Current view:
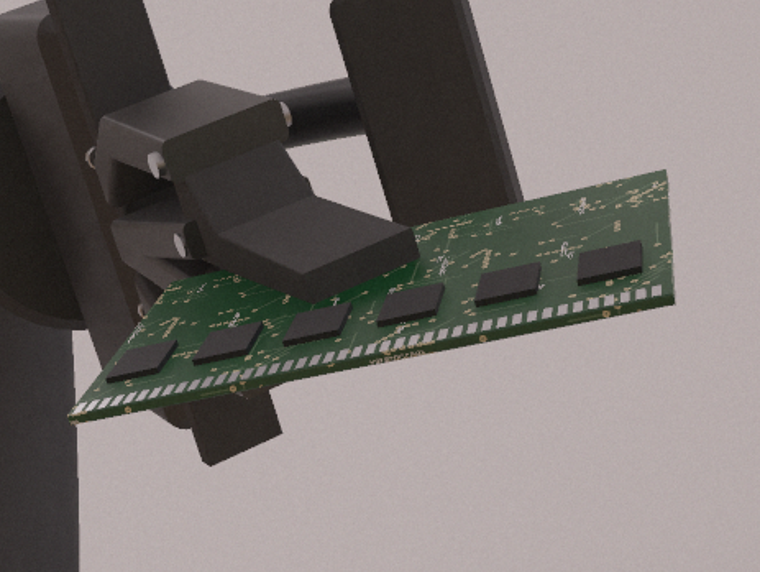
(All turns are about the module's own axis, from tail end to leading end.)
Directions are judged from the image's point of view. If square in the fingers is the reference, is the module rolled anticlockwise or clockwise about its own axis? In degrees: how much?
0.0°
